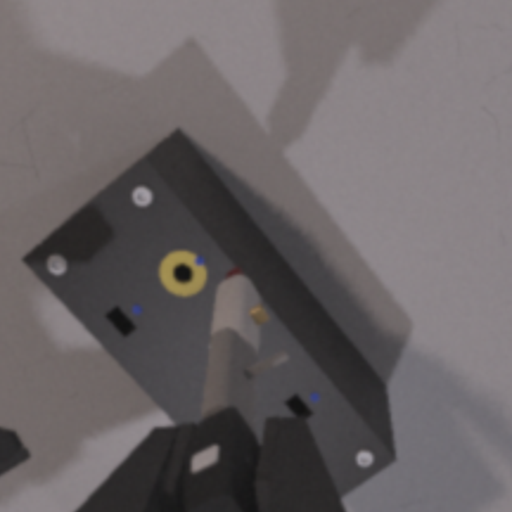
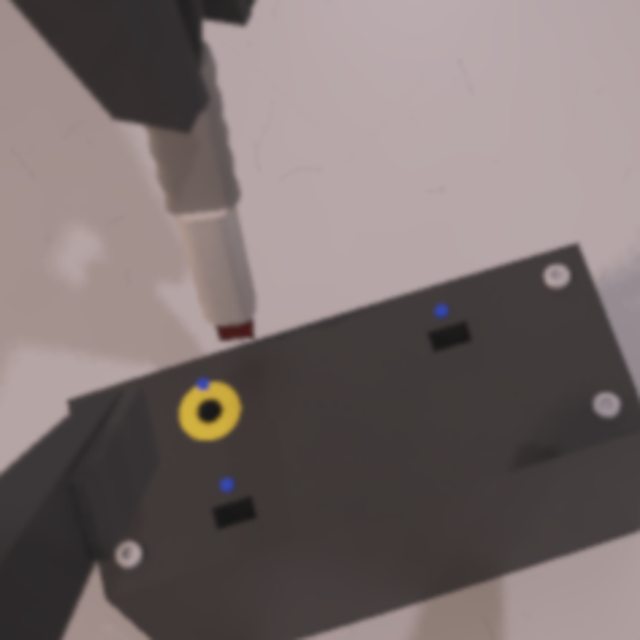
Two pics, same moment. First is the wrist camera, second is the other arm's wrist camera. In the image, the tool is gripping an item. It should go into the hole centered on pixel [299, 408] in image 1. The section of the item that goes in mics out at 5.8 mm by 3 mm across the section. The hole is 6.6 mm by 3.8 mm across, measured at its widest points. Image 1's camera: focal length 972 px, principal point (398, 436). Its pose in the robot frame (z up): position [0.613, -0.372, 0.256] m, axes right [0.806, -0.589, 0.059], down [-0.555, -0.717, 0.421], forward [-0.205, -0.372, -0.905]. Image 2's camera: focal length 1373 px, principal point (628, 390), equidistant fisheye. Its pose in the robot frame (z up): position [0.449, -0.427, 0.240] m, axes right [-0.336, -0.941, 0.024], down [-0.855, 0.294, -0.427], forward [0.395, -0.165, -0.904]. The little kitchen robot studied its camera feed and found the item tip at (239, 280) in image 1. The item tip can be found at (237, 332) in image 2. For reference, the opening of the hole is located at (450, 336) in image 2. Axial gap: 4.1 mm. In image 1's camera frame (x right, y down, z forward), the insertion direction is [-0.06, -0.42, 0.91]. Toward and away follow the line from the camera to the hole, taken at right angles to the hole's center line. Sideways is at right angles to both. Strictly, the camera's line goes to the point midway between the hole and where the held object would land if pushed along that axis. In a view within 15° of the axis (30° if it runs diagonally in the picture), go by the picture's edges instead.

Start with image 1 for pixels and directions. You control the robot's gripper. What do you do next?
Tilt the item's back end 4° to the left and 4° toward the viewer, pivoting on its tip. Roll it 9° anticlockwise, as seen from its back end. Shift the item 17.8 mm to the right and 28.7 mm away from the viewer. Then guide it straight in.
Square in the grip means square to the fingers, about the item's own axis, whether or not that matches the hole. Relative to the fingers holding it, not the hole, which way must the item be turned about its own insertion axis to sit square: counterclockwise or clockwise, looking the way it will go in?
Clockwise
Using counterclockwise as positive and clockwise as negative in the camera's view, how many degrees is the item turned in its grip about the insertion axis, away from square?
+24°
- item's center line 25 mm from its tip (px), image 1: (236, 326)
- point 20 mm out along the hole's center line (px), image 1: (295, 445)
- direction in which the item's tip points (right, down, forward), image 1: [-0.11, -0.49, 0.86]
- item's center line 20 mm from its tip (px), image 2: (219, 265)
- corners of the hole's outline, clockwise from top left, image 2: (426, 332), (466, 320), (473, 340), (433, 352)
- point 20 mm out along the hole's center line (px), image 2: (437, 273)
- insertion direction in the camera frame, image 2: [-0.02, 0.43, 0.90]
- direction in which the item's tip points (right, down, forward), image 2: [-0.12, 0.45, 0.88]
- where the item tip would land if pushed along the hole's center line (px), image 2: (242, 344)
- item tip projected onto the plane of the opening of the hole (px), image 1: (241, 274)
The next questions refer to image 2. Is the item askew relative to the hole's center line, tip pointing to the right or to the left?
left
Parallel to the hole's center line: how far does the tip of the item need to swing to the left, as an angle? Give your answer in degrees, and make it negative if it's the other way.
-6
